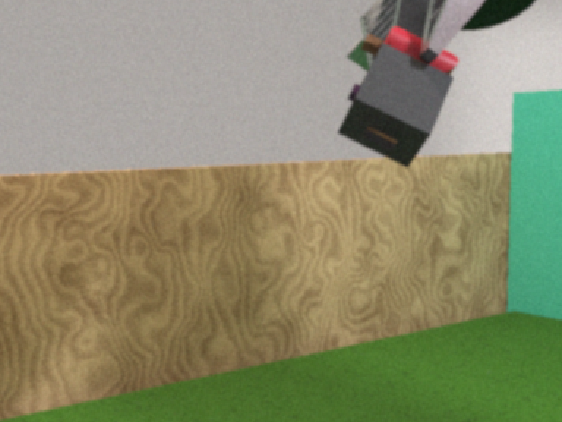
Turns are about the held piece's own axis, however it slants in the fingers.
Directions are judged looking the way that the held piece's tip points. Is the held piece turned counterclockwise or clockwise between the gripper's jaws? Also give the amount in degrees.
clockwise, 13 deg

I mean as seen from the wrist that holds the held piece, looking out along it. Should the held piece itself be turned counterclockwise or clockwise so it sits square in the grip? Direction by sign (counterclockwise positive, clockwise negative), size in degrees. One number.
13

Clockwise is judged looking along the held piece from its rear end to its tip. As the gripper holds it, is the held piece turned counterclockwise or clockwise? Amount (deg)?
clockwise, 13 deg

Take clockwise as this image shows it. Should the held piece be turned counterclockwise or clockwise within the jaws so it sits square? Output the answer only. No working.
clockwise
